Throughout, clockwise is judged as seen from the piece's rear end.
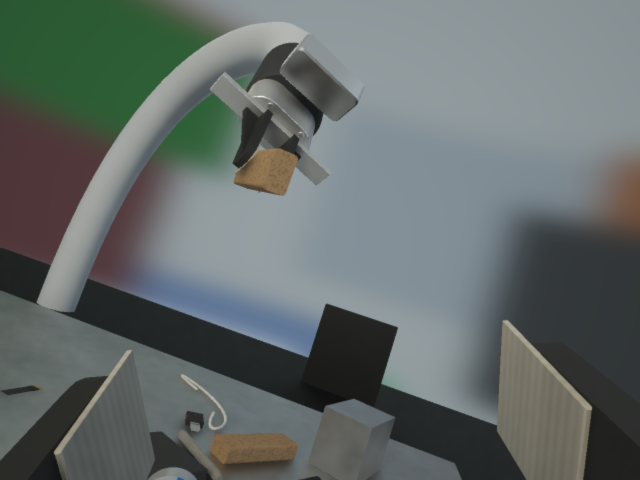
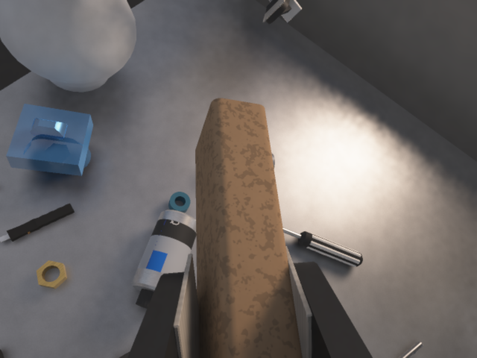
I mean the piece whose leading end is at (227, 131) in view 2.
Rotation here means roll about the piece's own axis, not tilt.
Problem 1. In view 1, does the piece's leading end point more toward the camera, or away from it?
toward
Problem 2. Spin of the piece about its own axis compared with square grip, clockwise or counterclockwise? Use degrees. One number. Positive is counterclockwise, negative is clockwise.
-18
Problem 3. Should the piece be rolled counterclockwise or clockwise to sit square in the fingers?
counterclockwise
